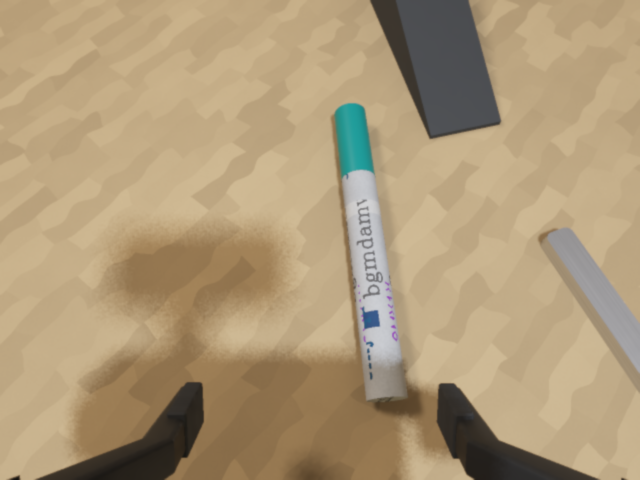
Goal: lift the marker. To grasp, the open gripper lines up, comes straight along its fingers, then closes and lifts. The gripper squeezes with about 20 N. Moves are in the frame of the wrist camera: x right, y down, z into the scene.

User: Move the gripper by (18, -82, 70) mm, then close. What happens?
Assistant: The fingers miss it, and close on air.

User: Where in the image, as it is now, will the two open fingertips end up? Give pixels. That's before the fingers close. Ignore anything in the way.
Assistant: (283, 166) and (439, 167)

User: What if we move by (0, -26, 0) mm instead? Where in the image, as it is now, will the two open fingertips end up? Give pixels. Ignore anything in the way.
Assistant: (203, 316) and (437, 316)

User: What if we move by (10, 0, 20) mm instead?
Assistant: (246, 381) and (450, 382)
